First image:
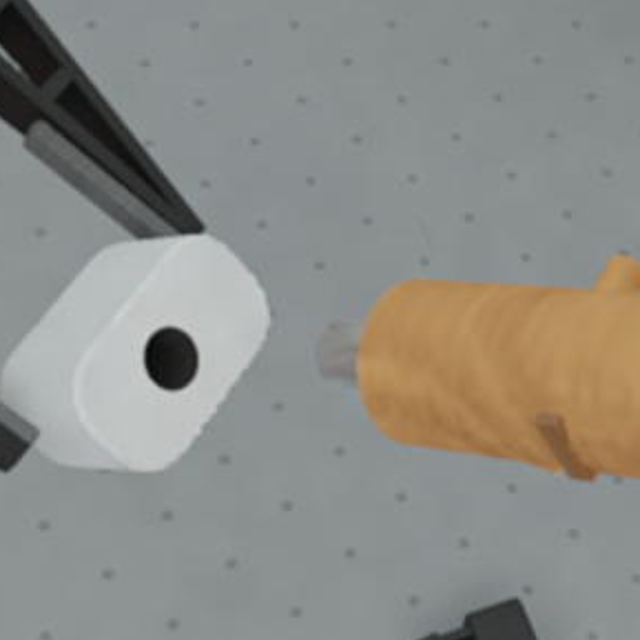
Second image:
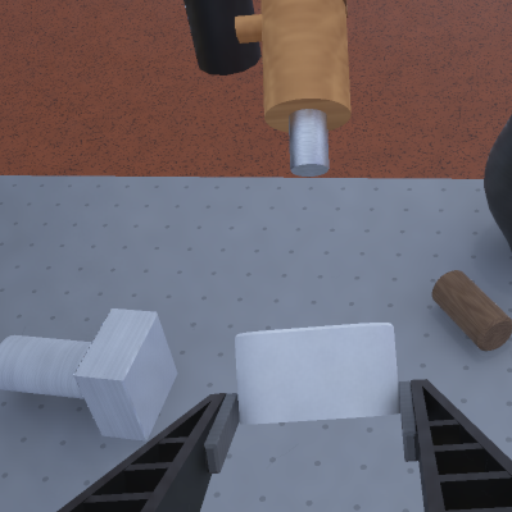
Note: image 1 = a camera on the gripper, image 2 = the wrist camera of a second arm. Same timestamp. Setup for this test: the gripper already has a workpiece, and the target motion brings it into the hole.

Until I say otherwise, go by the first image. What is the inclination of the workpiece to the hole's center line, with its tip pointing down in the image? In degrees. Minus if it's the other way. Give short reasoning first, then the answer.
Tip at [341, 354]
30 mm back along its center line: [574, 378]
If it were straight, that would be at [564, 351]
The difference has a component of 27.6 px down in the image
At about 11.22 px/mm, that's 27.6 / 11.22 = 2.5 mm
Its back end leans asin(2.5 / 30) = 5° that way, so its tip points up in the image
=> -5
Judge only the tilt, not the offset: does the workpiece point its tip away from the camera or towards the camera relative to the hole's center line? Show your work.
If it were straight, the workpiece would be seen about 41° from end-on
It's seen about 44° from end-on
Its back end leans 44 - 41 = 3° away from the camera, so its tip points towards the camera
=> towards
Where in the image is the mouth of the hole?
[171, 358]
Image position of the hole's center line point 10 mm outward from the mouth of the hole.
[224, 358]
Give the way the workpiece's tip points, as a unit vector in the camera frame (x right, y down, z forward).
[-0.82, -0.14, 0.56]
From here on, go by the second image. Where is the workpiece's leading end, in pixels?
[309, 170]
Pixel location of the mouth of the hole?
[321, 329]
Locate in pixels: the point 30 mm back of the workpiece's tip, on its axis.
[304, 21]
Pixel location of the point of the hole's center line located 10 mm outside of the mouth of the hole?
[317, 274]
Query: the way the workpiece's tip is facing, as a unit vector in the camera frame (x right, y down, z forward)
[0.04, 0.98, -0.18]
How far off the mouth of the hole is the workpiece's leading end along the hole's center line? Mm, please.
29.6 mm
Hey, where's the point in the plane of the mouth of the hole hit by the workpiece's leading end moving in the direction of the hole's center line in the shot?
[321, 329]
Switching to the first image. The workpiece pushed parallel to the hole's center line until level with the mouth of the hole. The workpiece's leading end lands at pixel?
[171, 357]
